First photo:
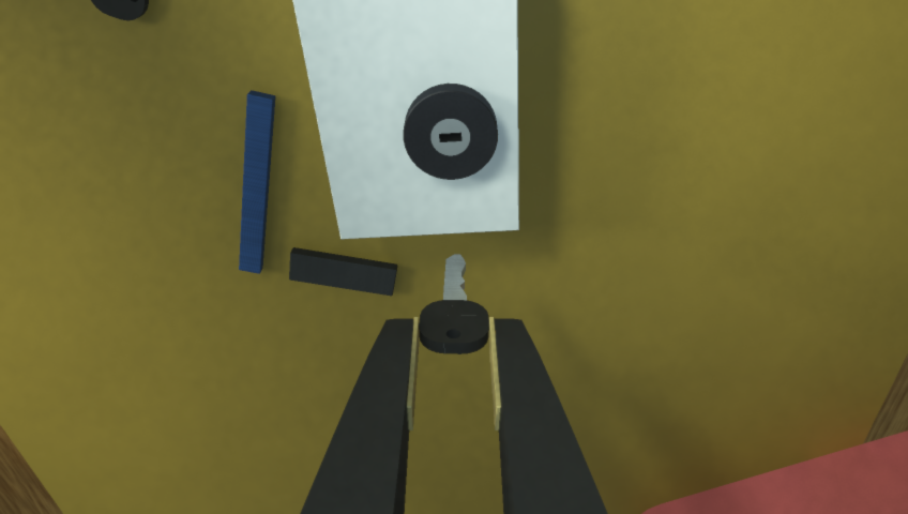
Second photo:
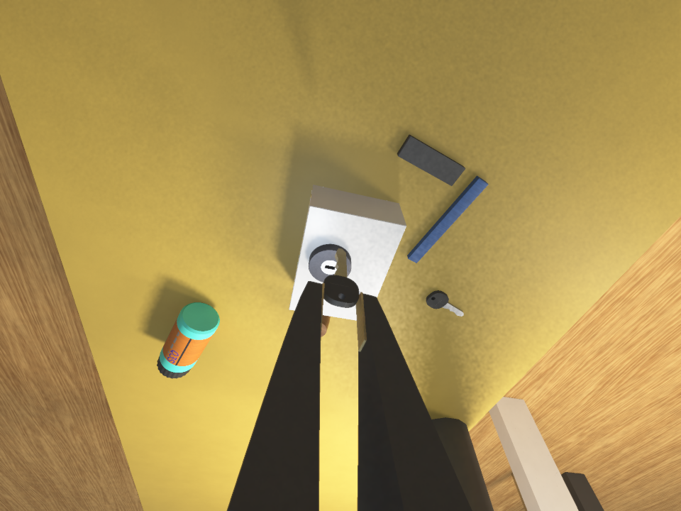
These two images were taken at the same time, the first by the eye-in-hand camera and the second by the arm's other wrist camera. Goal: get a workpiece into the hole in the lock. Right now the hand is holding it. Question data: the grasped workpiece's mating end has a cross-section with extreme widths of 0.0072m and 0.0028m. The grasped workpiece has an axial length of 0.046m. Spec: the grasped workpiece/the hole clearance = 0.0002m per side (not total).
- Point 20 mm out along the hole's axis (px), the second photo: [329, 285]
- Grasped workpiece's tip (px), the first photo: [457, 258]
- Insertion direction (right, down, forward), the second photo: [0.00, -0.59, 0.81]
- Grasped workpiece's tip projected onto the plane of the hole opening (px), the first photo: [457, 221]

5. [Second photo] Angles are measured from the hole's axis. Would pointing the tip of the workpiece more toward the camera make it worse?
Yes
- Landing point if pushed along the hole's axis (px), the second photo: [339, 230]
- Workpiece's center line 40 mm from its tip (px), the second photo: [340, 296]
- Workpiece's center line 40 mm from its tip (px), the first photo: [453, 335]
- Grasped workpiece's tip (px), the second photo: [339, 250]

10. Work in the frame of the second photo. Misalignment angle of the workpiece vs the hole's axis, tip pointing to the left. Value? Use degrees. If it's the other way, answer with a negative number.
1
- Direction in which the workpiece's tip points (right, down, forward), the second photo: [-0.01, -0.62, 0.79]
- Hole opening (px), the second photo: [330, 267]
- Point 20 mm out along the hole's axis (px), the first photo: [449, 163]
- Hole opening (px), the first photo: [450, 137]

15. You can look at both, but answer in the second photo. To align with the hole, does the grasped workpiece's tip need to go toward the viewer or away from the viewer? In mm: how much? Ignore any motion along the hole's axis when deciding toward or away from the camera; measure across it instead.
Away, 32 mm

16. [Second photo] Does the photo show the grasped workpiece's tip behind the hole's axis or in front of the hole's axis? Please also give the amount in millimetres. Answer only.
In front, 32 mm

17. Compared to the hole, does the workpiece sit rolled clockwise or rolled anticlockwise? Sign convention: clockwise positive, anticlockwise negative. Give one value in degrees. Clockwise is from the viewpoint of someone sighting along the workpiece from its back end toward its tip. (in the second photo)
4
